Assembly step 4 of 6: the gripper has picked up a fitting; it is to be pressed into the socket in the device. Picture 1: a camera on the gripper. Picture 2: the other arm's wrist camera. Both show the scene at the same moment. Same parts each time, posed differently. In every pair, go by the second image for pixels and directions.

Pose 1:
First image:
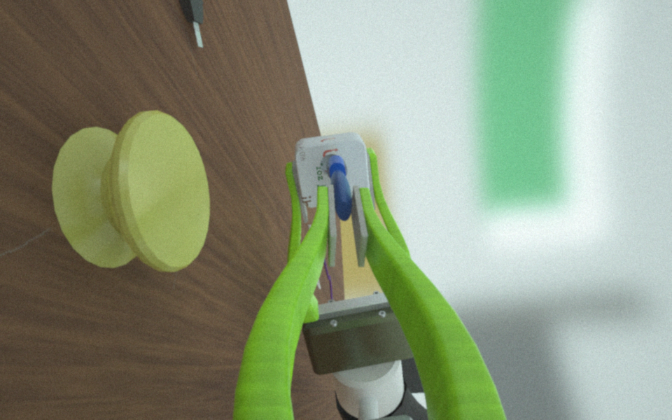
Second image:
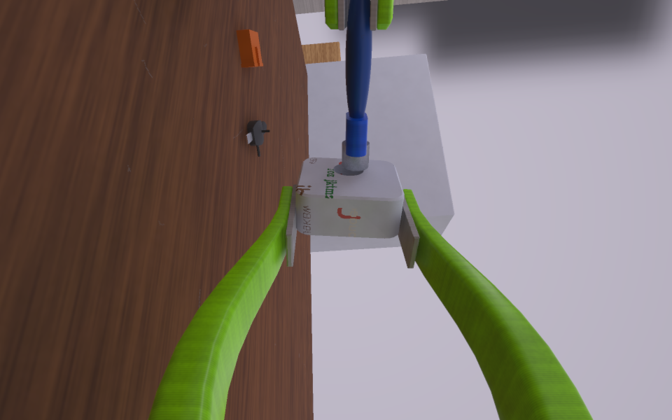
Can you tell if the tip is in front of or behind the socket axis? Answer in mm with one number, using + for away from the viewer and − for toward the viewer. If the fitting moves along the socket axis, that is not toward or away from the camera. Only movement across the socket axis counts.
-0.3
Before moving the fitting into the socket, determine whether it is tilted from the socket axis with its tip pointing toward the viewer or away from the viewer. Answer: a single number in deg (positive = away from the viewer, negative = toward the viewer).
-2
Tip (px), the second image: [355, 166]

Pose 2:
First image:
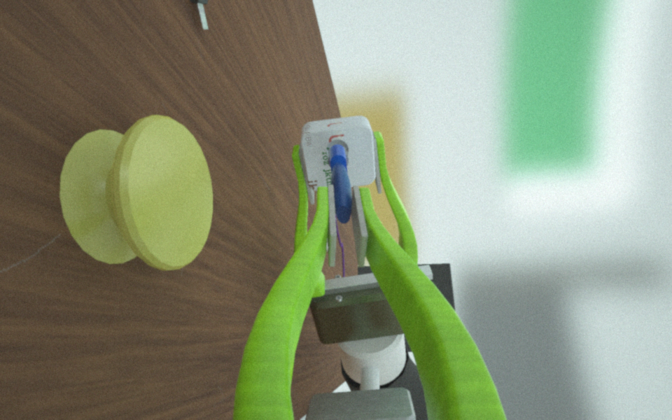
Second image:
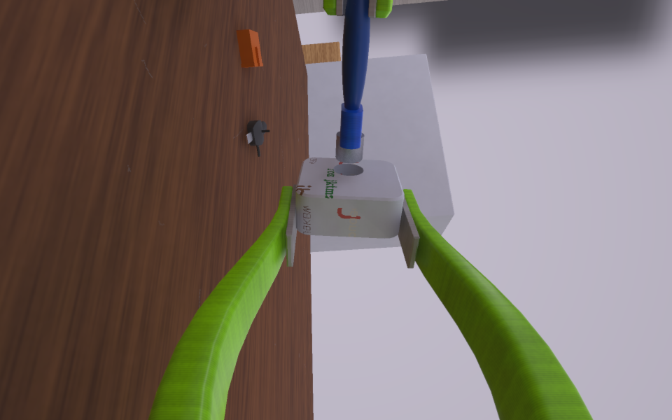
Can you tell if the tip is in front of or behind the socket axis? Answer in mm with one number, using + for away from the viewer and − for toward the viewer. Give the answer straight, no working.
0.0
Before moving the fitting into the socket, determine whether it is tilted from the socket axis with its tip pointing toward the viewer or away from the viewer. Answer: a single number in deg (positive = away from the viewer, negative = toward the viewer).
0
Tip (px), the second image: [348, 158]

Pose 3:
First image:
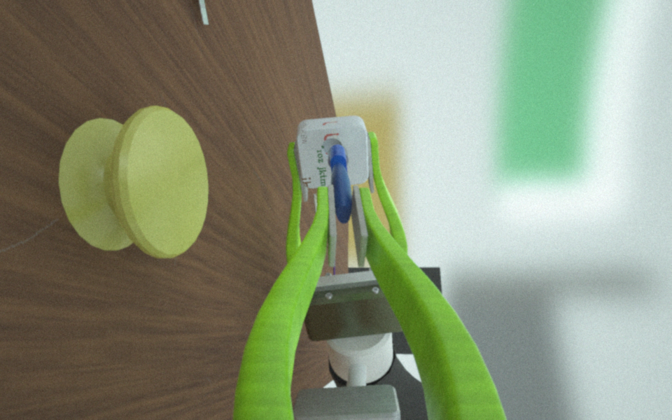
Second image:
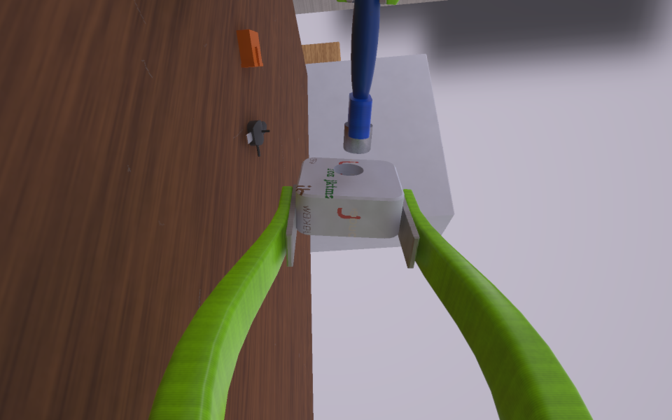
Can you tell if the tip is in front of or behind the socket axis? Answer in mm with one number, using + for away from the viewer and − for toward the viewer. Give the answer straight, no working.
0.5
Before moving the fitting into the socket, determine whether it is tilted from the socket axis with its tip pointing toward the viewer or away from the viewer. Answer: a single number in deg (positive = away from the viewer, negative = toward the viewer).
0
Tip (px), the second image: [356, 149]

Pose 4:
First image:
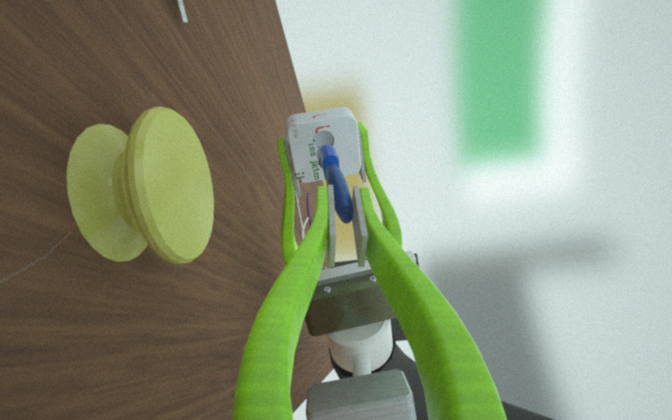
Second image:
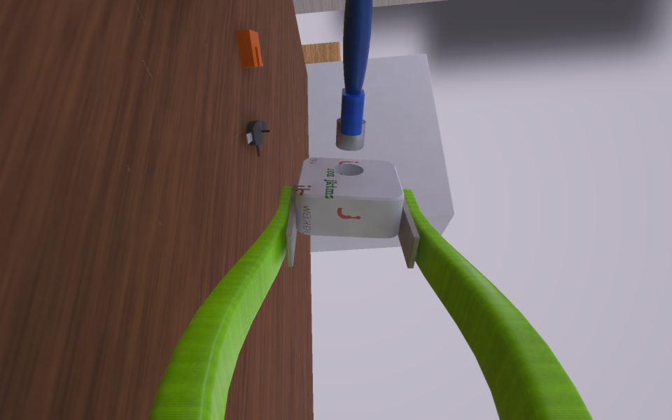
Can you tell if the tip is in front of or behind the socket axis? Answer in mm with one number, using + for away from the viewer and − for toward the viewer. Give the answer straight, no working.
-2.7
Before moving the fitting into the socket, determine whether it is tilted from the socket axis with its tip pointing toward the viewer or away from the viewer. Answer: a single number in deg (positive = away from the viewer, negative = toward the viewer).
0
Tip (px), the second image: [349, 146]

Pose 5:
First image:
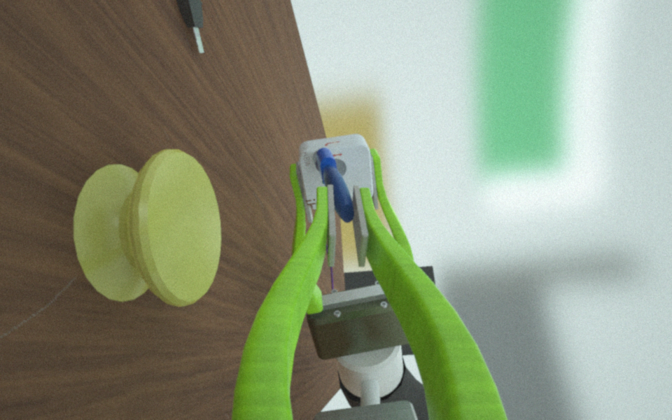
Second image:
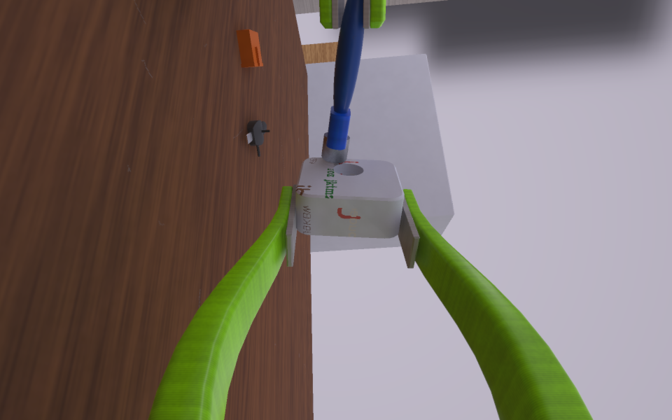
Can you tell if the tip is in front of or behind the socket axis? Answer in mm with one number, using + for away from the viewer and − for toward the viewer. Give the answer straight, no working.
8.2
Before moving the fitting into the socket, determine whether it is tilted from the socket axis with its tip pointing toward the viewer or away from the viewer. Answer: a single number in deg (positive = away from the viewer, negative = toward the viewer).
-1
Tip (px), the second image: [333, 158]
